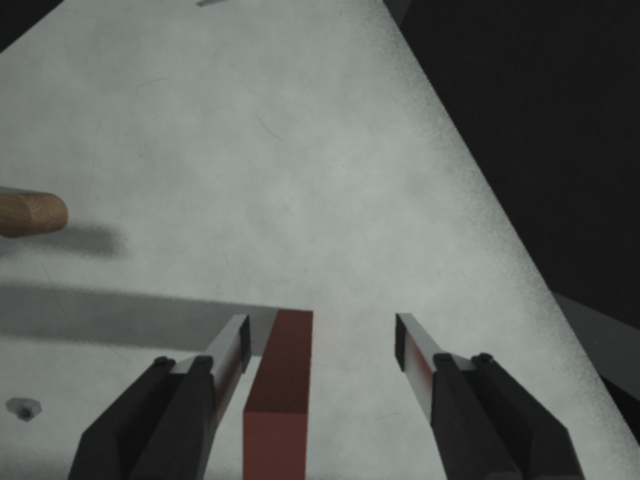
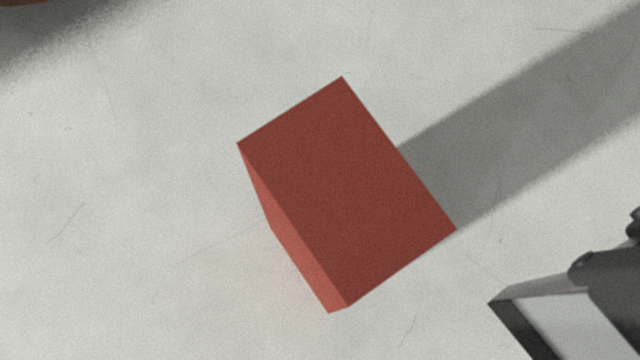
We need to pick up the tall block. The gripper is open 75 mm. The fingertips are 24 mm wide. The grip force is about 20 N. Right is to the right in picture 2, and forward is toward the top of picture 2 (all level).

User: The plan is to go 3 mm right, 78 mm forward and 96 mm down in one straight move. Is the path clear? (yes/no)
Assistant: no
